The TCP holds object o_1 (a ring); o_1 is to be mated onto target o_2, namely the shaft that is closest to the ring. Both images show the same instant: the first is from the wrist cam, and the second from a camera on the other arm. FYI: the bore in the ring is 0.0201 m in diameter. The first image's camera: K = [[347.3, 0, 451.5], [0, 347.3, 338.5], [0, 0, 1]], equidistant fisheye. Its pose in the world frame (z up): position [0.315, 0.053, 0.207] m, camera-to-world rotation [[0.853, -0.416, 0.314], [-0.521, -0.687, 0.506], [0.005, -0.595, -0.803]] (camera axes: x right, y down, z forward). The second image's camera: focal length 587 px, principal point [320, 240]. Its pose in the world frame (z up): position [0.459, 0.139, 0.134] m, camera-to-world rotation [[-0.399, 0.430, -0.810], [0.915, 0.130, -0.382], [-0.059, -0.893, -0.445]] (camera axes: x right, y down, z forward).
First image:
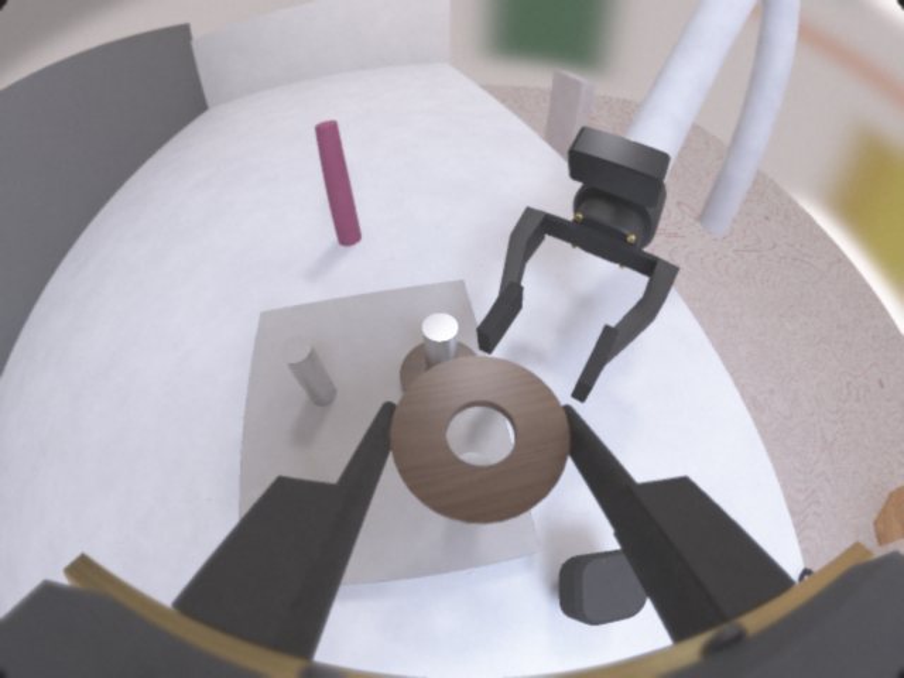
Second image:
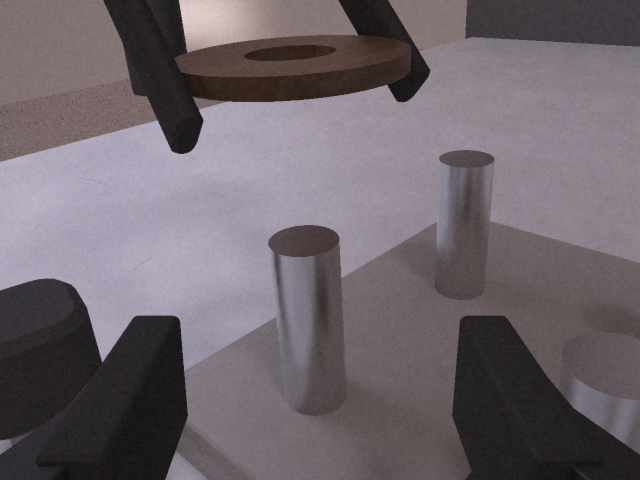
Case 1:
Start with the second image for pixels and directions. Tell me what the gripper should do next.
It's lined up and straight, so guide it straight on.

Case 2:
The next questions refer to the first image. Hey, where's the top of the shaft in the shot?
[472, 473]

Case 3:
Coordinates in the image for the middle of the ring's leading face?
[480, 437]

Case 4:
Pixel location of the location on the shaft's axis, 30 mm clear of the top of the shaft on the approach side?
[477, 450]

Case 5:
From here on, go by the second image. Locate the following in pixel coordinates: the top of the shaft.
[303, 240]

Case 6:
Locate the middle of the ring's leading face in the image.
[291, 73]

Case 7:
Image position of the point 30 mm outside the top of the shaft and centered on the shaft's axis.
[294, 123]

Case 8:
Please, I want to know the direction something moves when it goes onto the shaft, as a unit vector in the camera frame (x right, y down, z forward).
[0.06, 0.89, 0.45]

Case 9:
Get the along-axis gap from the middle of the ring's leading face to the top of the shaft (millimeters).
41.2 mm

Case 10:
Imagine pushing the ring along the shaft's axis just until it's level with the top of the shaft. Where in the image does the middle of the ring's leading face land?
[304, 240]

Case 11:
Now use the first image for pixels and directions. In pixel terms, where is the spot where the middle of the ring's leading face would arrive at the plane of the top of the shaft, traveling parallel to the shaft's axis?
[472, 472]

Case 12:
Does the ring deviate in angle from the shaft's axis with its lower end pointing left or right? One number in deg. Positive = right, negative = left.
0
